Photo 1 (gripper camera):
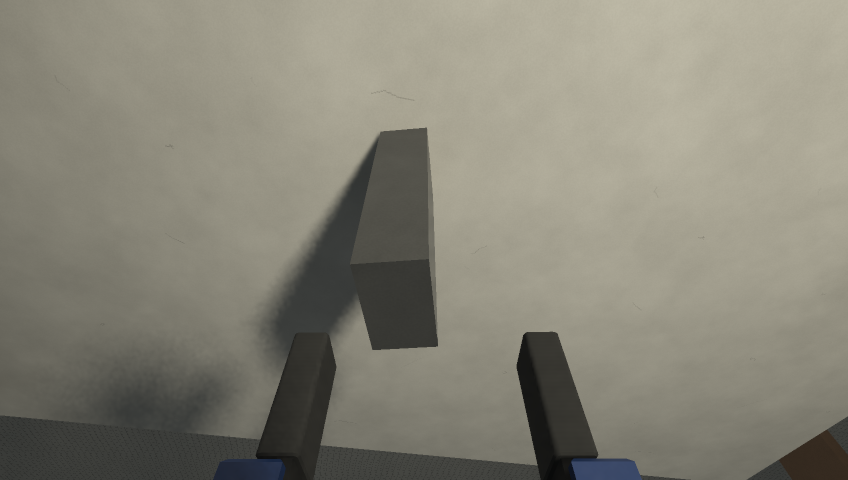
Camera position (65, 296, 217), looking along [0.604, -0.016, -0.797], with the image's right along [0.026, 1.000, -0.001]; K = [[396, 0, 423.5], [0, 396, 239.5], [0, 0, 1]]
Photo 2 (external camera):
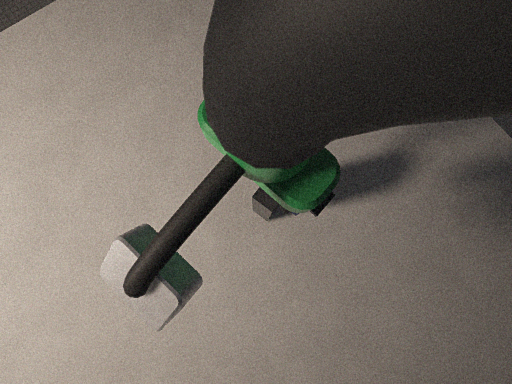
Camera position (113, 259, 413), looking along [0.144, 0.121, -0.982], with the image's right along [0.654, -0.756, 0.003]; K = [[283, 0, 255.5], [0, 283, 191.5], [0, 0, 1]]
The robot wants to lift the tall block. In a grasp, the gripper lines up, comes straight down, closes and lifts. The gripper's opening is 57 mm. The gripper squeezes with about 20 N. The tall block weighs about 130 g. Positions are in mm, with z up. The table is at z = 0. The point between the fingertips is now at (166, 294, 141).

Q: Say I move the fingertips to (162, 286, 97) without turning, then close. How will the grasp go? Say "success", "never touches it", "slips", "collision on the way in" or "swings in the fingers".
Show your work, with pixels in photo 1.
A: Open fingertips: (330, 252) and (476, 251)
Their height above the table: 97 mm
Way in: clear.
The fingers overlap it by 19 mm from their tips.
Width at the pads: 27 mm
Once gripped, the pads press on it head-on.
Weight: about 130 g
Center of mass: (404, 220), 11 mm horizontally from the middle of where it's gripped
The pads can hold that.
Answer: success

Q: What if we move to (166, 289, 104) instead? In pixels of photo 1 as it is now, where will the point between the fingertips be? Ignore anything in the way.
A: (411, 269)

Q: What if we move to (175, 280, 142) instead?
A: (382, 372)

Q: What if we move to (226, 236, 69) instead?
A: (321, 312)

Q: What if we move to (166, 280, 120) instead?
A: (385, 301)

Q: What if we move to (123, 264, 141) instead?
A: (296, 241)

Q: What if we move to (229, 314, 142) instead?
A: (478, 451)

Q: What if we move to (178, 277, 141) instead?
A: (372, 375)

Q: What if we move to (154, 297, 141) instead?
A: (433, 325)
